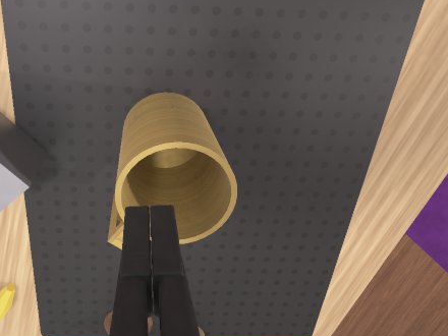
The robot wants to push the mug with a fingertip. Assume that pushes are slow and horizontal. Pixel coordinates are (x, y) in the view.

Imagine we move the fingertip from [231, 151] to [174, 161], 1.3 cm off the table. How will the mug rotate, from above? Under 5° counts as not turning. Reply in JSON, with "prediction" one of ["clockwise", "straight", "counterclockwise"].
{"prediction": "clockwise"}
